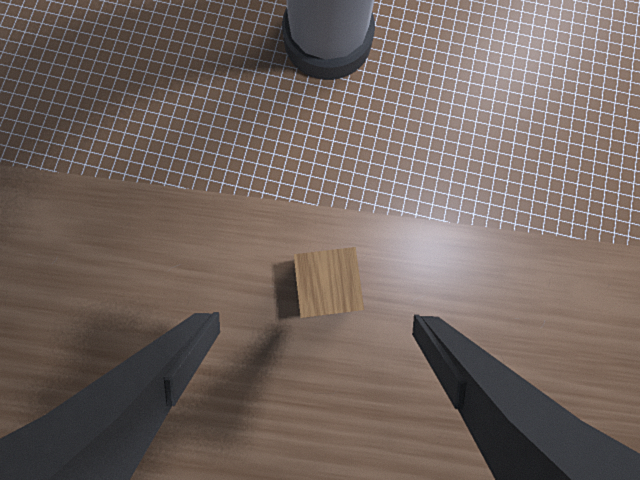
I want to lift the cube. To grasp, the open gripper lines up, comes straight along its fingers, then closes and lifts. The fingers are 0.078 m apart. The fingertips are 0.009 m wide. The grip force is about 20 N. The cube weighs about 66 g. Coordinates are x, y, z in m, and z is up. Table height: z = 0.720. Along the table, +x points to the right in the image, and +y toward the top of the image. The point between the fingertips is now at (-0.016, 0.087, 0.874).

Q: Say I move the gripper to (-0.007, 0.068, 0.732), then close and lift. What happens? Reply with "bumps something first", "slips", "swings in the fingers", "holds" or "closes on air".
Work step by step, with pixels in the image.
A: Open fingertips: (281, 323) and (372, 325)
Their height above the table: 0.012 m
Way in: clear.
Between the pads: nothing. They close 0.006 m to the side of it.
Answer: closes on air

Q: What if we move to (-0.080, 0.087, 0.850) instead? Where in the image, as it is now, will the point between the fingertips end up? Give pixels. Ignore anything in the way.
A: (183, 316)

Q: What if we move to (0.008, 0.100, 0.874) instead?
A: (375, 290)
